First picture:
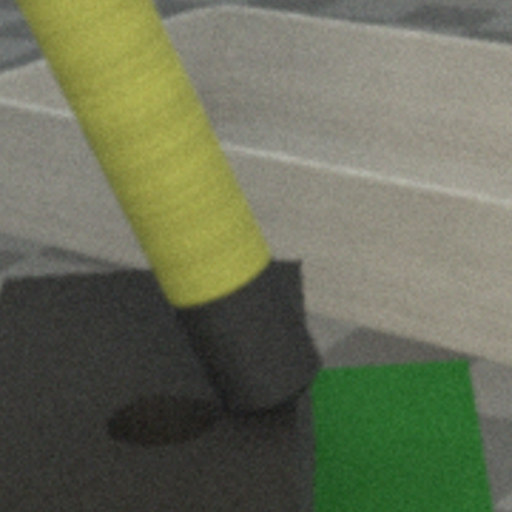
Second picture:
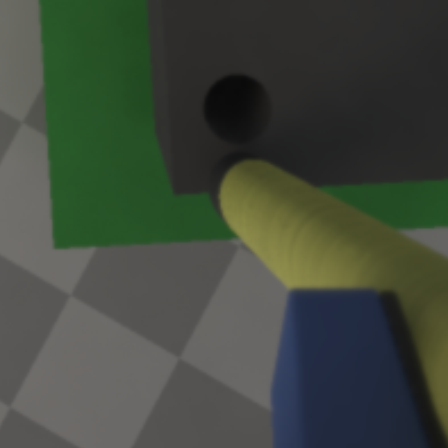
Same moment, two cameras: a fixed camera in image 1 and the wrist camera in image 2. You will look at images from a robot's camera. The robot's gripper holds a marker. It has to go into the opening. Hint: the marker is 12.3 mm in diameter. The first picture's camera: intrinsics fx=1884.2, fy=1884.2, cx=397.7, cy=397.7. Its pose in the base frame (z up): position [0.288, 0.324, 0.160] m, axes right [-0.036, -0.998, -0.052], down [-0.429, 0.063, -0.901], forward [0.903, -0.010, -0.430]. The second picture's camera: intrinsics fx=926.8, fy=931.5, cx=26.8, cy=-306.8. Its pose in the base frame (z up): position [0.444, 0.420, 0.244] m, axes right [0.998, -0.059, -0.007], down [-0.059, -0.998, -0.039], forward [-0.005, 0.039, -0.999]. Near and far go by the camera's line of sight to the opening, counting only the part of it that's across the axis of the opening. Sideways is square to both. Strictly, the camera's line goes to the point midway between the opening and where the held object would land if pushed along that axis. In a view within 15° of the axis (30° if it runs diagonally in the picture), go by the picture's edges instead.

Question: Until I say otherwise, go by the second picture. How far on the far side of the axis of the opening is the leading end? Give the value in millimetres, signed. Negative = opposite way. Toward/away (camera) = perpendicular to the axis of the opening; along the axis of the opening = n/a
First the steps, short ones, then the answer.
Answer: The second picture: leading end at (241, 189), opening at (237, 108)
The first picture: leading end at (275, 388), opening at (162, 420)
Let g be the gap along the axis, d the offset away from the second picture's camera, and s the offset to the right in the second picture
s ≈ -5.8 mm
In the second picture it looks 11.7 mm out along the axis: 0.41 g + 0.91 d + 0.03 s = 11.7
In the first picture it looks 2.0 mm out along the axis: 0.9 g + 0.12 d + 0.41 s = 2.0
Solving: g = 3.3 mm, d = 11.6 mm
Final answer: 11.6
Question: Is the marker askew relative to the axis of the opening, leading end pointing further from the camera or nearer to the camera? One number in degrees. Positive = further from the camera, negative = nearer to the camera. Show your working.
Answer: Leading end at (241, 189)
50 mm back along its center line: (307, 238)
If it were straight, that would be at (329, 382)
The difference has a component of 123.3 px nearer to the camera
At about 7.95 px/mm, that's 123.3 / 7.95 = 15.5 mm
Its tail end leans asin(15.5 / 50) = 18° that way, so its leading end points further from the camera
Final answer: 18
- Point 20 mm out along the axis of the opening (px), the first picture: (143, 253)
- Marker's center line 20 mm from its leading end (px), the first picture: (198, 233)
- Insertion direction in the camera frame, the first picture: [0.05, 0.90, 0.43]
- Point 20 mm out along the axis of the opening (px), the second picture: (264, 158)
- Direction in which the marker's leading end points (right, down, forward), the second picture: [0.04, 0.36, 0.93]
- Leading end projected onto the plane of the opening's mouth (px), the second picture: (237, 179)
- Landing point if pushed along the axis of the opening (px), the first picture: (277, 416)
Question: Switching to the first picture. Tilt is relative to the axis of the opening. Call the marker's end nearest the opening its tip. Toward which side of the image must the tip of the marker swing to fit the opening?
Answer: Left
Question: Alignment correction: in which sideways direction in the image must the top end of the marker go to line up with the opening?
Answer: Right
